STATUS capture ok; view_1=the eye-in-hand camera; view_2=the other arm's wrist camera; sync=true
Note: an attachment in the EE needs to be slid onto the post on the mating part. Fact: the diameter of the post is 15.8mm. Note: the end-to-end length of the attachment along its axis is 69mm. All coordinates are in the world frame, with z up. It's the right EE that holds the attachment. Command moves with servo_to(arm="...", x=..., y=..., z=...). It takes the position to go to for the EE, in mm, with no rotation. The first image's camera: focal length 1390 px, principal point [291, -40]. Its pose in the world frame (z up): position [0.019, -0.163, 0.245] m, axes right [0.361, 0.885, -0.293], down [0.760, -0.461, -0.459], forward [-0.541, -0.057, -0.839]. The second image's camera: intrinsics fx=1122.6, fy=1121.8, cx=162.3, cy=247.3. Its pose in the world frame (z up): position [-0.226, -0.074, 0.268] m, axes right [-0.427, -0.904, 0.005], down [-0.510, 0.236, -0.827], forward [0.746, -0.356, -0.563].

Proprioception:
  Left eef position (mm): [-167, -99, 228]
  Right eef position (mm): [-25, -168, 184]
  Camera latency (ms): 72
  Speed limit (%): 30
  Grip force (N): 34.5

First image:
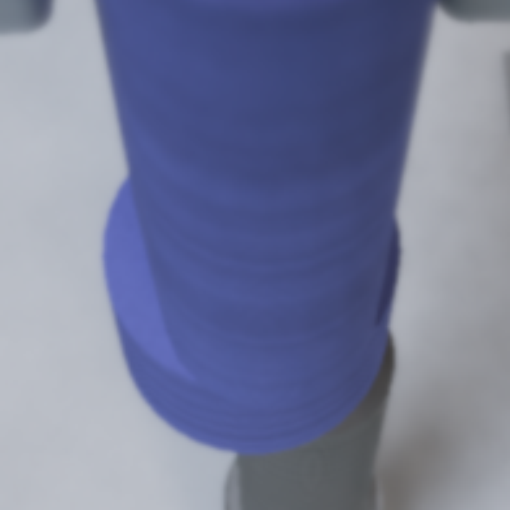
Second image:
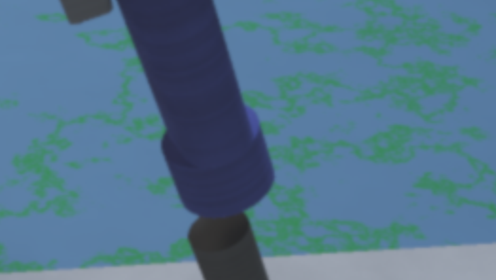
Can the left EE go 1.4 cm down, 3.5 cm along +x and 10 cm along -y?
servo_to(arm="left", x=-132, y=-199, z=214)
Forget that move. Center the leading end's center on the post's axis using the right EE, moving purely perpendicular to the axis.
servo_to(arm="right", x=-24, y=-163, z=182)
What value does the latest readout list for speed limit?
30%
